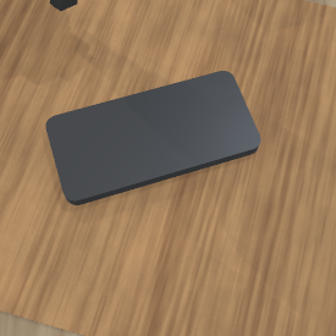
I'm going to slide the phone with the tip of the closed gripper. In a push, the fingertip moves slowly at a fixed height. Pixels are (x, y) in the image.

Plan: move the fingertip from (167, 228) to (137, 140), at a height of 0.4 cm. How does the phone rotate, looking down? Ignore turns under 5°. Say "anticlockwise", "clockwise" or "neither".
clockwise
